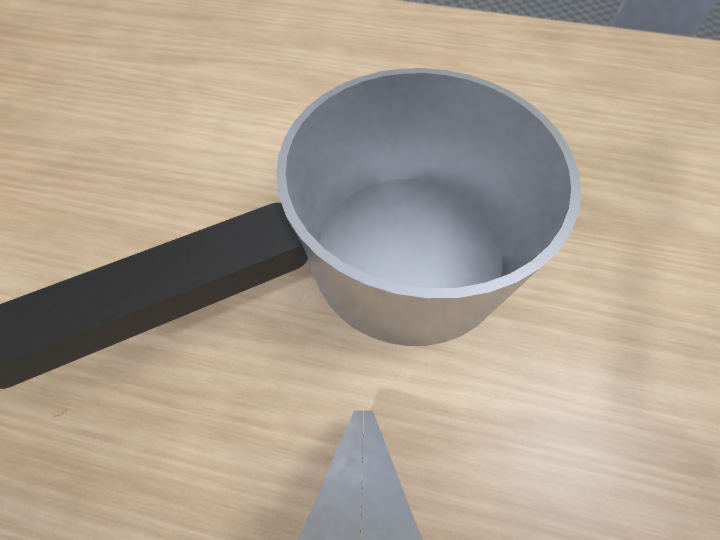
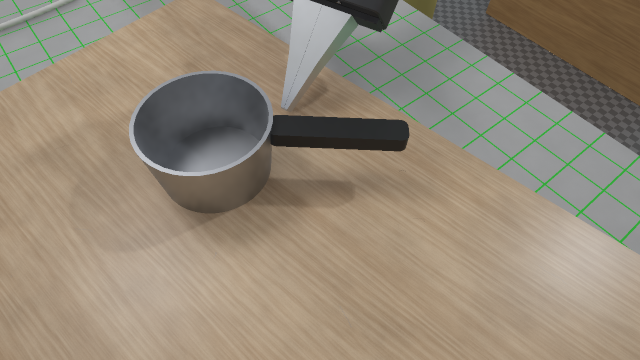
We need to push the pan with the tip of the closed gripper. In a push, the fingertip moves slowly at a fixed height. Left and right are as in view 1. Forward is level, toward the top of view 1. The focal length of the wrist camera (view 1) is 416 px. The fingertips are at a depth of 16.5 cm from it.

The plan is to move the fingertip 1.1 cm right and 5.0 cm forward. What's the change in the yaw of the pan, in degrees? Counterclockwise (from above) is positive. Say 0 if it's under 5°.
0
